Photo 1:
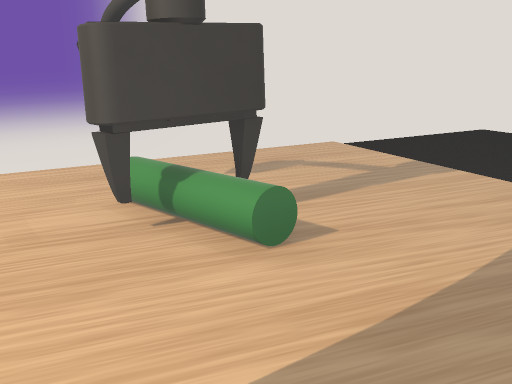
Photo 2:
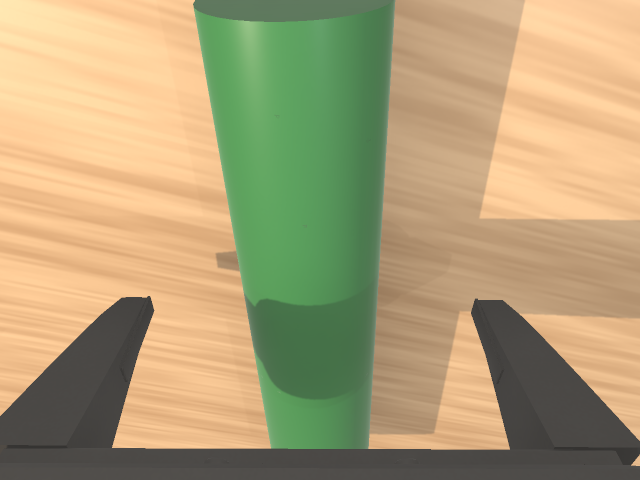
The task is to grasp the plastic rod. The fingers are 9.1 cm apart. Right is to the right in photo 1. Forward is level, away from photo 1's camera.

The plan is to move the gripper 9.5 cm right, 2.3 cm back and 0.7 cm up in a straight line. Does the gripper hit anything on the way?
Yes
